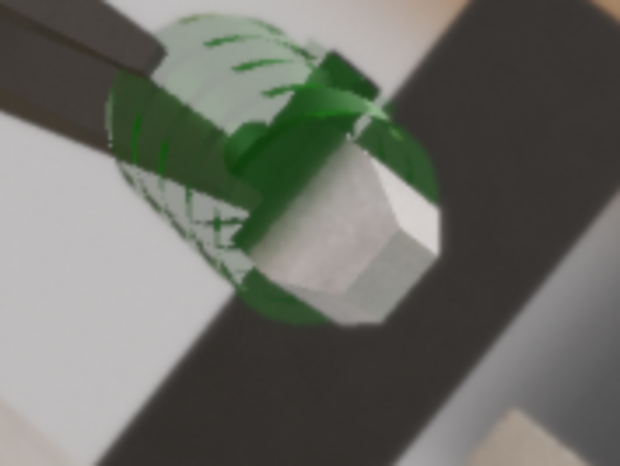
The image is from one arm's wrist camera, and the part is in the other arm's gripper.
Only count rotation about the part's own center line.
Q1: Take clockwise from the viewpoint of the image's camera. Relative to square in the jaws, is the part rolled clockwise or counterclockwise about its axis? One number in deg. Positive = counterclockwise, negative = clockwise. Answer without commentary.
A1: 5
